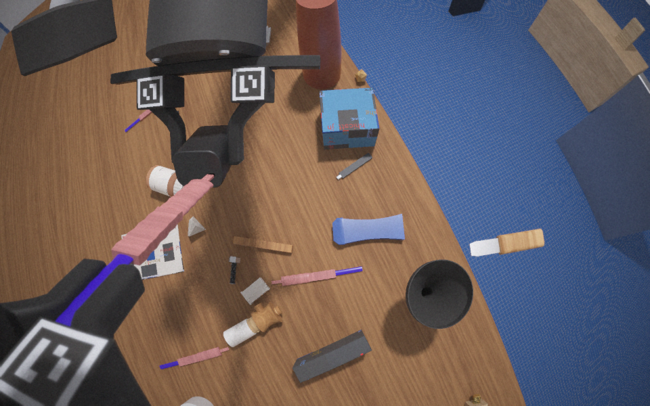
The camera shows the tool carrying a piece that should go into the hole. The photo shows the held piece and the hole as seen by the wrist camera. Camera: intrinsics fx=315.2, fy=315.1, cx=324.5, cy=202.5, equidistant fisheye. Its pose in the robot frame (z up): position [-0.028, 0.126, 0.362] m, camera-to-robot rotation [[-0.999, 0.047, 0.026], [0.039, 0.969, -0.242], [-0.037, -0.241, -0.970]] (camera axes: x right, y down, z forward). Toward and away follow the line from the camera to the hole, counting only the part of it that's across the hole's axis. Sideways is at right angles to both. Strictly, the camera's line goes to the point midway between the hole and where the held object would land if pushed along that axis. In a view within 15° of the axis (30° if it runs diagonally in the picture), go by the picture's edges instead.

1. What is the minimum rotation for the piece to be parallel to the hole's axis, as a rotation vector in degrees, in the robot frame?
[-13, 1, 0]

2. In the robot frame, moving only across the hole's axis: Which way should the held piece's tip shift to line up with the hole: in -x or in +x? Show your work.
Move right ≈ 0.0 mm, along [-0.76, 0.43, -0.49]
Move away from the camera ≈ 2.2 mm, along [0.65, 0.49, -0.58]
x: 0.0 × -0.76 + 2.2 × 0.65 = 1.4 mm
So: +x

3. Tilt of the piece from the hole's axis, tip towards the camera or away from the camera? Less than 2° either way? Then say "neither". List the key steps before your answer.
Tip at [210, 175]
50 mm back along its center line: [161, 220]
If it were straight, that would be at [170, 248]
The difference has a component of 17.1 px towards the camera
At about 1.91 px/mm, that's 17.1 / 1.91 = 9.0 mm
Its tail end leans asin(9.0 / 50) = 10° that way, so its tip points away from the camera
So: away

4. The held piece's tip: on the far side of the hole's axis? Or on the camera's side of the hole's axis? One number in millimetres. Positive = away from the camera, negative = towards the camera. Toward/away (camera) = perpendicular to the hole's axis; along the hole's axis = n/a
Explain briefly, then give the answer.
Tip at [210, 175], hole at [210, 174]
Gap along the axis ≈ 3.9 mm
Pushed straight in, it lands at [212, 171]
Its miss has a component of 3.7 px towards the camera
Scale that way ≈ 1.69 px/mm
Offset = 3.7 / 1.69 = 2.2 mm
So: -2.2

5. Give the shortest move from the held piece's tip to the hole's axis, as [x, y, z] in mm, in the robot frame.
[1.4, 1.1, -1.3]

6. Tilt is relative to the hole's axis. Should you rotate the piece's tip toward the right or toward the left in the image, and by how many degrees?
Toward the left, 8°

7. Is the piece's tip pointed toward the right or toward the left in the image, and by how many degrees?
Toward the right, 8°

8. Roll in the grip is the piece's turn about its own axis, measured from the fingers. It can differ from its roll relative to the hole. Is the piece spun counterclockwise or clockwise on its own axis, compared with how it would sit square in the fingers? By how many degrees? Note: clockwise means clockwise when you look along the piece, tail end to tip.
Can't tell exactly from this view: probably between 28° clockwise and 11° counterclockwise. I'd look again from closer, or from another side.

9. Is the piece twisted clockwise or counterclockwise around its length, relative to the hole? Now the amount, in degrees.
Hard to tell from this view: somewhere between 41° clockwise and 3° clockwise. A closer look or another angle would help.

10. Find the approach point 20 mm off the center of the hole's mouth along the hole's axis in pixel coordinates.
[197, 198]

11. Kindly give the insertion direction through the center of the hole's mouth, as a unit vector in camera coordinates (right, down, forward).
[0.00, -0.57, 0.82]

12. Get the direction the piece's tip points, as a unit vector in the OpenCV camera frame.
[0.00, -0.37, 0.93]

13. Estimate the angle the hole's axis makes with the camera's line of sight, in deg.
36

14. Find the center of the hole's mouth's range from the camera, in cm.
15.6 cm

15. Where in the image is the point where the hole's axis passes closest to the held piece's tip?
[208, 179]
